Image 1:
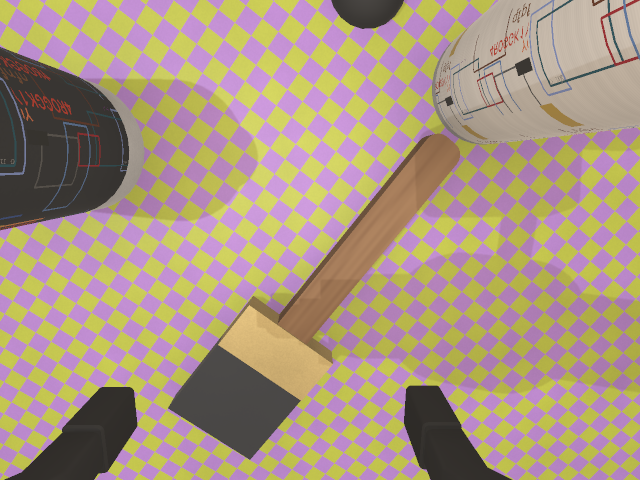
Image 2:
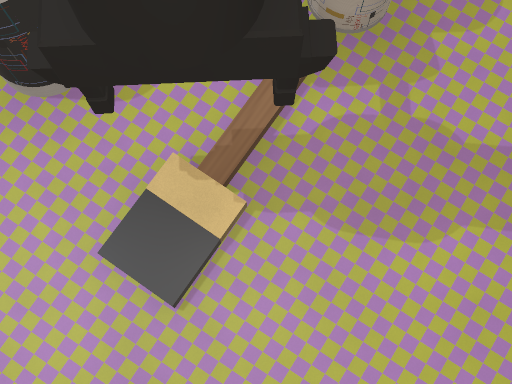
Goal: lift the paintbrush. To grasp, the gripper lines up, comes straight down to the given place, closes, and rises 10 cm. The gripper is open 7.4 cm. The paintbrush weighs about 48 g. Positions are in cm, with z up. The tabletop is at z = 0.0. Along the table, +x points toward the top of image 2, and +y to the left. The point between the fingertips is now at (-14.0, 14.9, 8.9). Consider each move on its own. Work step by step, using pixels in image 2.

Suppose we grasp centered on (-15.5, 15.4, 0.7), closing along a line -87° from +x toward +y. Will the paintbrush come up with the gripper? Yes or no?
Open fingertips: (133, 179) and (260, 173)
Their height above the table: 0.7 cm
Way in: clear.
The fingers overlap it by 0.6 cm from their tips.
Width at the pads: 5.1 cm
Once gripped, the pads press on it about 20° from head-on.
Weight: about 48 g
Center of mass: (211, 177), 0.9 cm horizontally from the middle of where it's gripped
The pads can hold that.
Answer: Yes

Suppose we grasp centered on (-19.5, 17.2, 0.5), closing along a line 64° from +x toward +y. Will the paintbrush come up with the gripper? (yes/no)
Open fingertips: (106, 217) and (222, 274)
Their height above the table: 0.5 cm
Way in: clear.
The fingers overlap it by 0.7 cm from their tips.
Width at the pads: 5.3 cm
Once gripped, the pads press on it about 10° from head-on.
Weight: about 48 g
Center of mass: (211, 177), 4.8 cm horizontally from the middle of where it's gripped
The pads can hold that.
Answer: yes

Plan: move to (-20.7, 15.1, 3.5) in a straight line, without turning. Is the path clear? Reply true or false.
Path of the gripper's tip: (193, 97) to (195, 257)
Height above the table: 8.9 cm to 3.5 cm
Nothing is in the way.
Answer: true

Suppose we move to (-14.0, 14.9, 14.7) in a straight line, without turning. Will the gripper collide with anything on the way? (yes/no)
Path of the gripper's tip: (193, 97) to (181, 37)
Height above the table: 8.9 cm to 14.7 cm
Nothing is in the way.
Answer: no

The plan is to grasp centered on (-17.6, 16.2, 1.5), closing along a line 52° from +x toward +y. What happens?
Open fingertips: (130, 170) and (231, 250)
Their height above the table: 1.5 cm
Way in: clear.
Between the pads: nothing. They close 0.2 cm short of it.
Answer: The fingers miss it, and close on air.

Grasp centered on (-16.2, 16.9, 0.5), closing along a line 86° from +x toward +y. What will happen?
Open fingertips: (107, 185) and (235, 193)
Their height above the table: 0.5 cm
Way in: a finger hits the paintbrush at (235, 198).
Answer: A finger hits the paintbrush on the way in.

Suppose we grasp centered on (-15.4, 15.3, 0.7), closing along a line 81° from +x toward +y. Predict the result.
Open fingertips: (136, 165) and (261, 184)
Their height above the table: 0.7 cm
Way in: clear.
The fingers overlap it by 0.6 cm from their tips.
Width at the pads: 4.2 cm
Once gripped, the pads press on it about 20° from head-on.
Weight: about 48 g
Center of mass: (211, 177), 0.8 cm horizontally from the middle of where it's gripped
The pads can hold that.
Answer: It's held firmly, and lifts cleanly.

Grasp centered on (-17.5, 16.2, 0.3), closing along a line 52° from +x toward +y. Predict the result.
Open fingertips: (134, 173) and (233, 251)
Their height above the table: 0.3 cm
Way in: clear.
The fingers overlap it by 1.0 cm from their tips.
Width at the pads: 5.1 cm
Once gripped, the pads press on it head-on.
Weight: about 48 g
Center of mass: (211, 177), 2.7 cm horizontally from the middle of where it's gripped
The pads can hold that.
Answer: It's held firmly, and lifts cleanly.
